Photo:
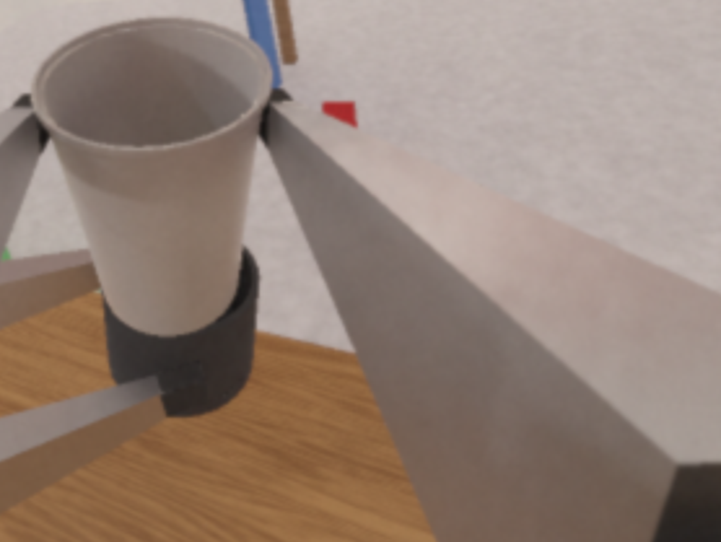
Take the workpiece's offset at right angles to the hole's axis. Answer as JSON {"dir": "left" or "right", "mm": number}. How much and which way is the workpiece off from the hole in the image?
{"dir": "left", "mm": 3.3}
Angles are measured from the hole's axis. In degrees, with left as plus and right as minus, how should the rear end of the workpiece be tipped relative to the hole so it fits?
-2.7°
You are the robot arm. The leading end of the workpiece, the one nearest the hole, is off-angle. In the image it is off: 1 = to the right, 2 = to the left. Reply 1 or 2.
1
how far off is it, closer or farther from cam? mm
closer, 5.5 mm
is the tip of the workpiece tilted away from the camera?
yes
